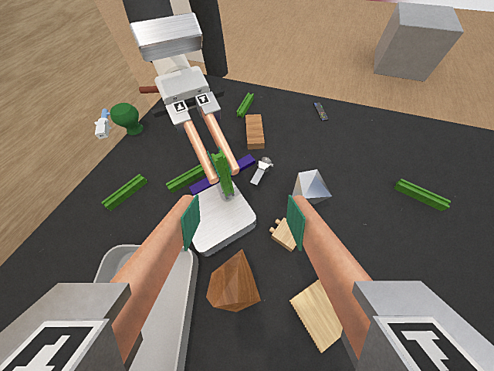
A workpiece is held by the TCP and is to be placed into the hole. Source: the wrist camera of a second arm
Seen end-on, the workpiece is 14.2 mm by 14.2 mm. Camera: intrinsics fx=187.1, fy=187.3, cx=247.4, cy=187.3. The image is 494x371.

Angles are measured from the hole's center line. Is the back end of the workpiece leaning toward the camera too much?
No
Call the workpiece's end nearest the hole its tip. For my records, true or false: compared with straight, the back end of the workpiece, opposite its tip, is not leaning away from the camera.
False
